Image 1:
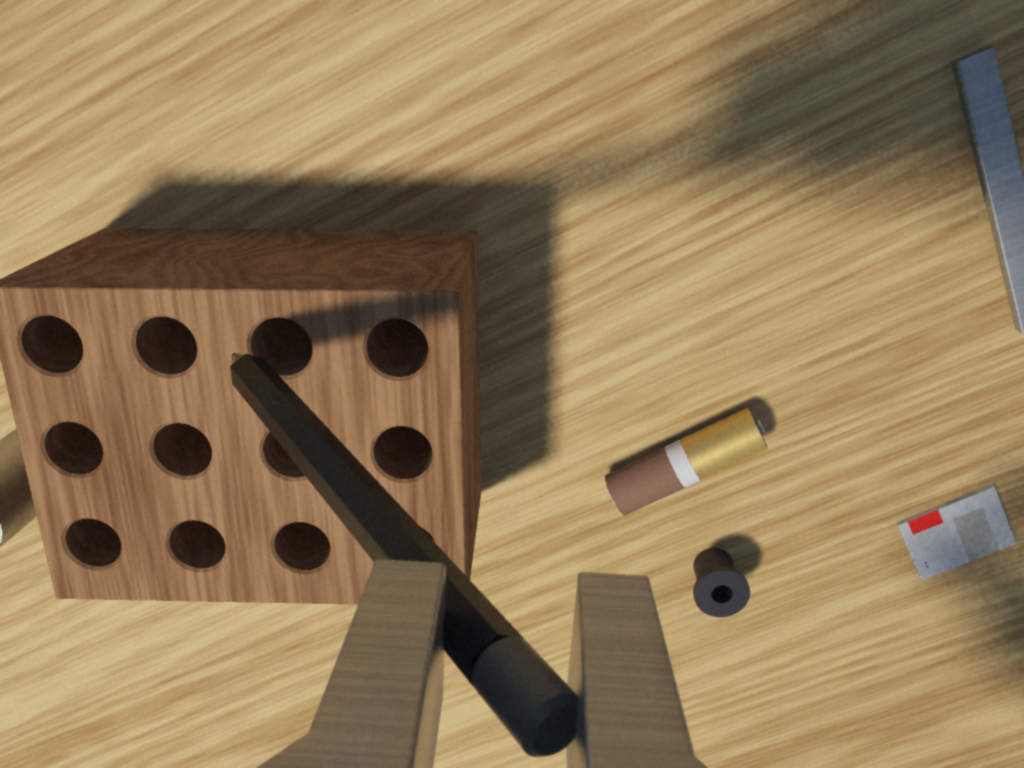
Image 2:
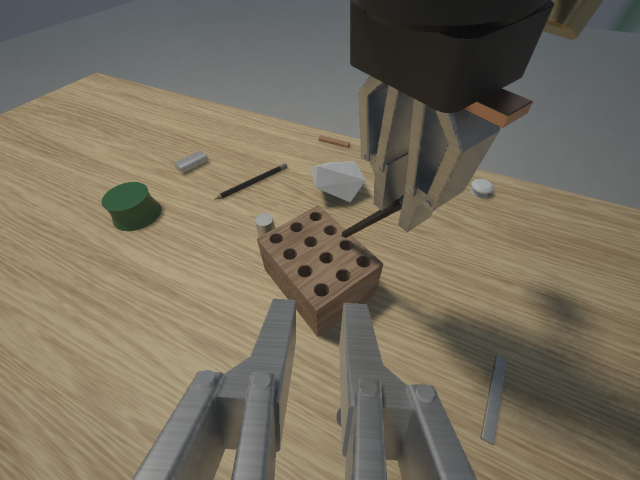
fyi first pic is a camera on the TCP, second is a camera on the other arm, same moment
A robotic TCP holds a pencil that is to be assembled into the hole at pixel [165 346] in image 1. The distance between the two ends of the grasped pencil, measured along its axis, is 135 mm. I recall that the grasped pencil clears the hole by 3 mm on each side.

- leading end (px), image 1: (233, 354)
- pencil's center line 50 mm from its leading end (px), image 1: (306, 439)
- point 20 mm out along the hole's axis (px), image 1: (129, 378)
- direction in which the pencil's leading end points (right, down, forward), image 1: [-0.52, -0.35, 0.78]
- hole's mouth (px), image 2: (330, 229)
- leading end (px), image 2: (341, 236)
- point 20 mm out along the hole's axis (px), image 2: (330, 217)
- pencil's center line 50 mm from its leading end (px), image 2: (360, 225)
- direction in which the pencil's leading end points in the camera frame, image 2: [-0.30, 0.19, 0.93]
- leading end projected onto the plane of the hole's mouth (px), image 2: (341, 239)
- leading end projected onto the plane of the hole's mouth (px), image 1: (241, 346)

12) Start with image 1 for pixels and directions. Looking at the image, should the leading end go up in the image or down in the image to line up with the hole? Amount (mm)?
down, 0.2 mm

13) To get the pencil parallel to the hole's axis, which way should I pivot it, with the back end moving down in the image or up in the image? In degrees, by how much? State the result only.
up, 1.2°
